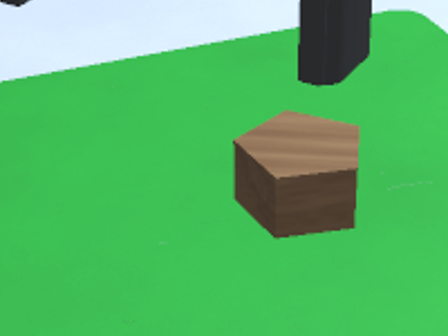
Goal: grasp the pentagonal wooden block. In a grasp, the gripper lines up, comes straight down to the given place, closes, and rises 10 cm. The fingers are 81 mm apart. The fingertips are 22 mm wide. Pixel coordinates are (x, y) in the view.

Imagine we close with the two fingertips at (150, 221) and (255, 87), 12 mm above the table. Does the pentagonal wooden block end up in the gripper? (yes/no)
no
